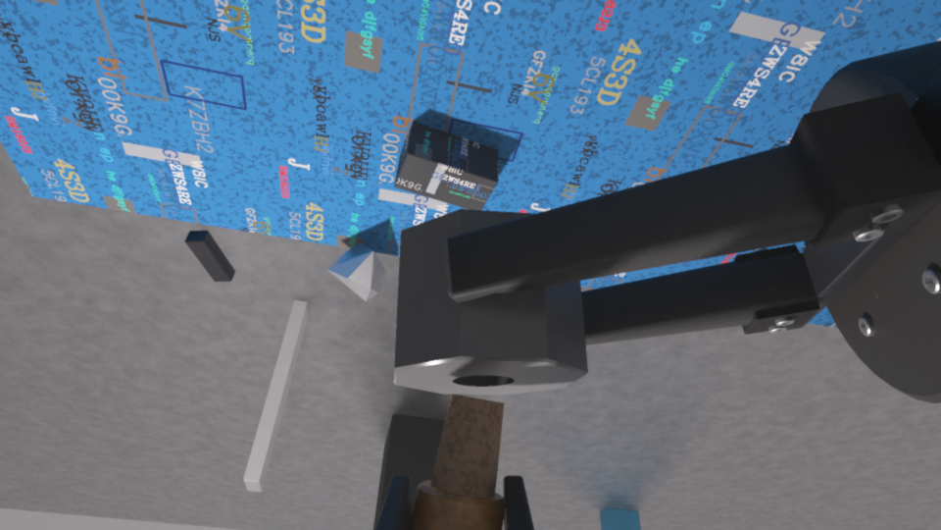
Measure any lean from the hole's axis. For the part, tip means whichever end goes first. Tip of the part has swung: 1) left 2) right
2
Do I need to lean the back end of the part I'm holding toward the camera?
Yes.
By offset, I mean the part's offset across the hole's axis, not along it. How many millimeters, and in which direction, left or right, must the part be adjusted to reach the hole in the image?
1.6 mm, right
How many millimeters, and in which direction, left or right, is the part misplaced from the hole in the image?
1.6 mm, left
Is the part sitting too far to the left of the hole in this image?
Yes
